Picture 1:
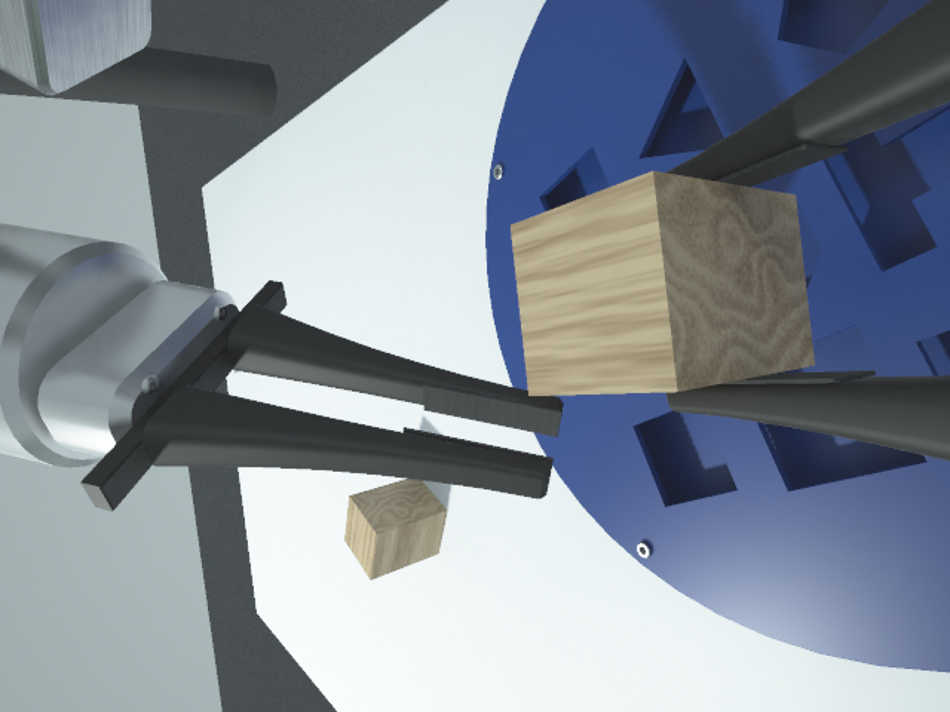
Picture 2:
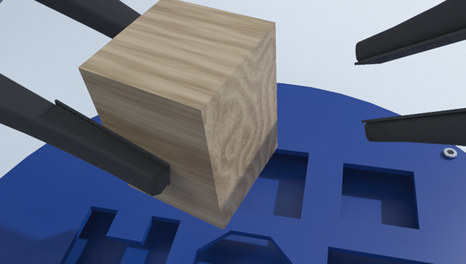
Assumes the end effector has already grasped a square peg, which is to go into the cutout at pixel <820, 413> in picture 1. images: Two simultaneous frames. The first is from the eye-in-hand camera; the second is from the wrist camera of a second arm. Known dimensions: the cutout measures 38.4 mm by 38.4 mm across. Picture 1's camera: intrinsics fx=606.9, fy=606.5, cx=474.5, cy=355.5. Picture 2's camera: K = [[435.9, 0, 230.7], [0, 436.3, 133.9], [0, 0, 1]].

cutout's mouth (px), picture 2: [262, 177]
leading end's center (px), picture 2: [204, 165]
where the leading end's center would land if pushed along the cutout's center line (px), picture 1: [813, 282]
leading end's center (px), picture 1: [725, 293]
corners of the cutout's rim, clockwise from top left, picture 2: [230, 143], [309, 152], [300, 219], [211, 205]
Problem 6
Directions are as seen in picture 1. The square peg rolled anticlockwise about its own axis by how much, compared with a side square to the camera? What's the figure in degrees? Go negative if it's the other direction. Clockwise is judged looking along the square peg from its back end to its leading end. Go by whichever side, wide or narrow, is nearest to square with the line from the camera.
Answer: 7
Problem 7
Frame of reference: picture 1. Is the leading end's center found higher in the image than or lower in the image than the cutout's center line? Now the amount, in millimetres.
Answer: higher, 35.8 mm
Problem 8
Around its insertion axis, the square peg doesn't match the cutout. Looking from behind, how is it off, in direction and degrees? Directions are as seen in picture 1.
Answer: Clockwise by 18°
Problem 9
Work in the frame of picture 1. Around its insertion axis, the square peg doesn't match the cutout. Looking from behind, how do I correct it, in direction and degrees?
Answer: Counter-clockwise by 18°
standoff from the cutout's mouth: 43.9 mm
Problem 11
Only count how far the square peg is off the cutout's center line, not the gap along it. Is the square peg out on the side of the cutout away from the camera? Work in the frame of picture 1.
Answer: No
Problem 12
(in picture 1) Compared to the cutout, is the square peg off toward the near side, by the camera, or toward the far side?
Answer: Toward the near side, 9.9 mm.
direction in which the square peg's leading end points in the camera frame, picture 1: [0.80, -0.08, 0.60]
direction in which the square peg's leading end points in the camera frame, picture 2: [0.09, 0.68, 0.72]
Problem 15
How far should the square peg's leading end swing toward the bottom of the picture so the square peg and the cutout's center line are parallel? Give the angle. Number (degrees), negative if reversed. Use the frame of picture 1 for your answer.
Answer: -3
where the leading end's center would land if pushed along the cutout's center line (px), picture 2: [214, 237]
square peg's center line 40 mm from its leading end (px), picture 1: [614, 296]
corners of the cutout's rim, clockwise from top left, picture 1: [735, 373], [856, 323], [927, 462], [788, 491]
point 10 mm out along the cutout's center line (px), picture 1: [803, 419]
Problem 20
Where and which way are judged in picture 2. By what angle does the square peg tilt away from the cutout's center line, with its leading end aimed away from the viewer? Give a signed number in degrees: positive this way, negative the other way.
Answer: 2
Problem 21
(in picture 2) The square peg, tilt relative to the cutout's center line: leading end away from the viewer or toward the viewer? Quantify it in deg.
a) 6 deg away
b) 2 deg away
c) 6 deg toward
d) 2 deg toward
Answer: b
